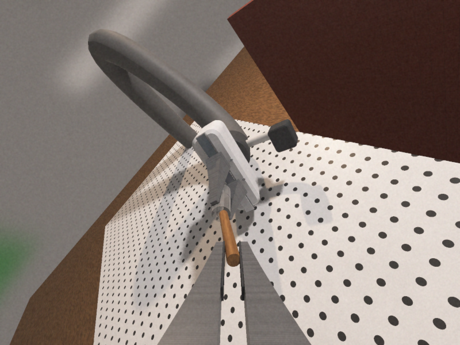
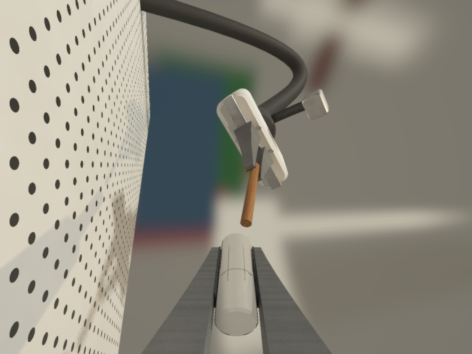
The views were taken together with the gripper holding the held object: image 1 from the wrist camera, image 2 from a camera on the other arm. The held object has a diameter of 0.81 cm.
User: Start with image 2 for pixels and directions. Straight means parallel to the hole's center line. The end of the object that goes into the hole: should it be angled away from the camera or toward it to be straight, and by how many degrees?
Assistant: Toward the camera, 13°
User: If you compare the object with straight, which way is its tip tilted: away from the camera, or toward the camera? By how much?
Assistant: Away from the camera, 13 degrees
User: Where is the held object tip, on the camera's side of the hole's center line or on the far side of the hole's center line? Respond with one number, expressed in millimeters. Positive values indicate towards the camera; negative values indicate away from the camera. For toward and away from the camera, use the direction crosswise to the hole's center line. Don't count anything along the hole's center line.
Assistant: 7.0
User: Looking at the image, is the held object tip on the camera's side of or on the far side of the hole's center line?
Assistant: camera's side
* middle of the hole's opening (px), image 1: [221, 214]
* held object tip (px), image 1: [223, 214]
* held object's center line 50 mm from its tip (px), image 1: [229, 241]
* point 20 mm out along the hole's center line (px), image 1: [220, 227]
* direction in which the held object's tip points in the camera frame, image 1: [-0.11, -0.16, 0.98]
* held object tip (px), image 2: [245, 223]
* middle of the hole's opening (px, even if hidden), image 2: [236, 245]
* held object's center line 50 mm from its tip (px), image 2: [252, 179]
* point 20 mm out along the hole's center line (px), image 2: [236, 225]
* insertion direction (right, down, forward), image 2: [0.00, 0.40, -0.91]
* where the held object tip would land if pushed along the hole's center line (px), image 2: [246, 236]
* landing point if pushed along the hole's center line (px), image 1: [223, 206]
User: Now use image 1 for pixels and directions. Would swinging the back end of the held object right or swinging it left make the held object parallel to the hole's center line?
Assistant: left
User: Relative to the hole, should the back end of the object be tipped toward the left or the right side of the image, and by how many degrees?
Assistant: Toward the left side, 5 degrees
